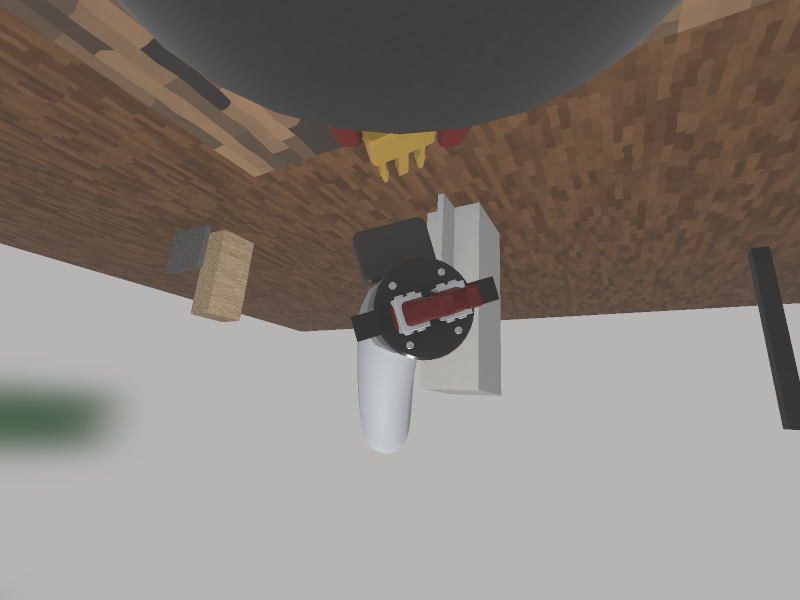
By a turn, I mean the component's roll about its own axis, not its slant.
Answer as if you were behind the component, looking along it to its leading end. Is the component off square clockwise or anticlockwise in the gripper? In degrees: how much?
22° anticlockwise

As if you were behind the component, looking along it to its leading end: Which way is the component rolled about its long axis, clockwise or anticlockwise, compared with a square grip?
Anticlockwise

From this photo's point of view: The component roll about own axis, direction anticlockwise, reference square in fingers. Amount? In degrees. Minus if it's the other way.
22
